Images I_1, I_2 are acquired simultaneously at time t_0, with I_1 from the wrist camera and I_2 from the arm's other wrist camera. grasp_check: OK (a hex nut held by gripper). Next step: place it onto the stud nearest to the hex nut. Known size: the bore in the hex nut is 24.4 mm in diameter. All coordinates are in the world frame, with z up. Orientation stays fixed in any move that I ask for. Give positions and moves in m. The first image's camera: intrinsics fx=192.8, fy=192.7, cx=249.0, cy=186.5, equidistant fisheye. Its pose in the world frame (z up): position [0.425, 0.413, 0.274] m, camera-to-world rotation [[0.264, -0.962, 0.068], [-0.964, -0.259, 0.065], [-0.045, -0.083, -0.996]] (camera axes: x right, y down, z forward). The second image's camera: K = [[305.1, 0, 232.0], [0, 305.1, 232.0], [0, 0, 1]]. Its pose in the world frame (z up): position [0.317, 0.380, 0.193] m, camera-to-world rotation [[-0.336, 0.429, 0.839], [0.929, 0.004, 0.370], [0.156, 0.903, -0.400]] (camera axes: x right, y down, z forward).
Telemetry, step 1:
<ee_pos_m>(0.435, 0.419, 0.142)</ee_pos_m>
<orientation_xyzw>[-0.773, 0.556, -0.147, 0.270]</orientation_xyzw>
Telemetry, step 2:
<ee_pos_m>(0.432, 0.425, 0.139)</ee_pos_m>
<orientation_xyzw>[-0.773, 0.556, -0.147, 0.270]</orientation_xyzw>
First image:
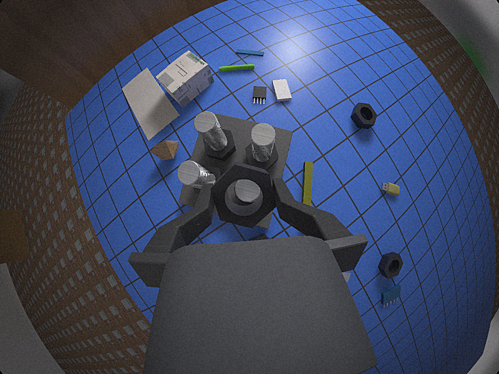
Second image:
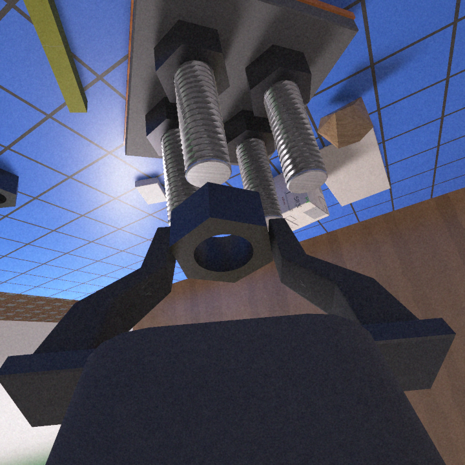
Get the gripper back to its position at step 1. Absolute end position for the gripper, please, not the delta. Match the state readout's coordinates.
(0.435, 0.419, 0.142)

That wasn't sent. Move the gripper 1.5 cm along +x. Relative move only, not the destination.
(0.015, 0.000, 0.000)

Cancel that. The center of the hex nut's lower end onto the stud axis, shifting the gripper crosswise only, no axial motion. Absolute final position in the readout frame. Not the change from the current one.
(0.436, 0.424, 0.139)
